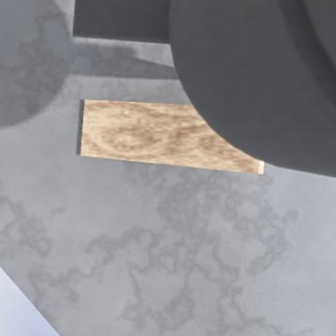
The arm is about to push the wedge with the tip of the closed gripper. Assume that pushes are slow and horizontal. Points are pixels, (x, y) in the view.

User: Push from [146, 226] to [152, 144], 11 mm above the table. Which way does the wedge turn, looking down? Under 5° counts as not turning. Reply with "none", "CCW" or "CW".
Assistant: CW
